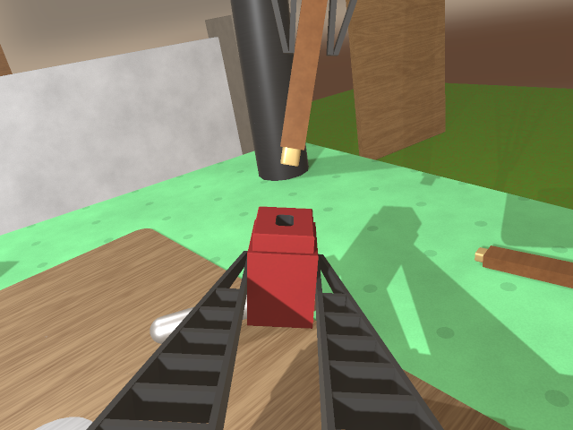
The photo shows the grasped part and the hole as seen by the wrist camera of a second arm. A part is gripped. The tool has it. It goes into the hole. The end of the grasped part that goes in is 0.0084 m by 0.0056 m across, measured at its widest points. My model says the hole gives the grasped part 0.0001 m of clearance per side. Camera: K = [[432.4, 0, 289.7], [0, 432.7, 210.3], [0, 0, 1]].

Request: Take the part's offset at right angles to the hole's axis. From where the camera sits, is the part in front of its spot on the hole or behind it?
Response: in front
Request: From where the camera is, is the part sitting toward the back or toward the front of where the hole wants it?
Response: front
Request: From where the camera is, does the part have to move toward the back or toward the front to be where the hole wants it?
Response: back
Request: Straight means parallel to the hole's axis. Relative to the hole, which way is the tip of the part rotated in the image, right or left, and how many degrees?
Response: Left, 6 degrees
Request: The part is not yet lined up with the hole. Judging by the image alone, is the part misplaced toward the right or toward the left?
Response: Toward the right
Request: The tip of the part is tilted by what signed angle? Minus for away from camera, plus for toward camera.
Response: +15°
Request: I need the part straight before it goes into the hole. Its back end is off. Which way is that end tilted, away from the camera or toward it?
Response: Away from the camera.
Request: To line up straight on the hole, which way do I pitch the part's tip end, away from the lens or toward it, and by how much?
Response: Away from the lens, 15°
